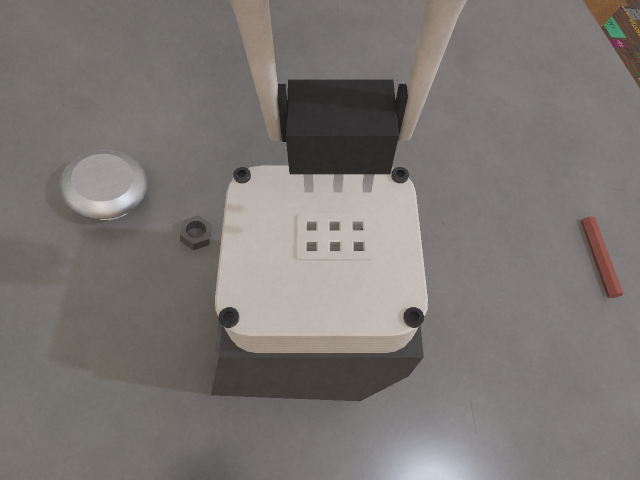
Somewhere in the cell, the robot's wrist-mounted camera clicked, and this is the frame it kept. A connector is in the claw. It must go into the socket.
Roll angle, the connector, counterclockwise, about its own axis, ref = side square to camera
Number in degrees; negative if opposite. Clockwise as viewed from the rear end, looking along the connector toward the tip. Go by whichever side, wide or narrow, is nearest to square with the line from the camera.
4
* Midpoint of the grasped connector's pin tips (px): [337, 176]
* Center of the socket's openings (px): [334, 235]
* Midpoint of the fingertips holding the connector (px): [339, 136]
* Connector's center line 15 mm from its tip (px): [339, 142]
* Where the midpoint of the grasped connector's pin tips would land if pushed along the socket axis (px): [334, 234]
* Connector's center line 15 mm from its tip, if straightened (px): [339, 142]
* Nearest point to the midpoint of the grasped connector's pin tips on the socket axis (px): [338, 177]
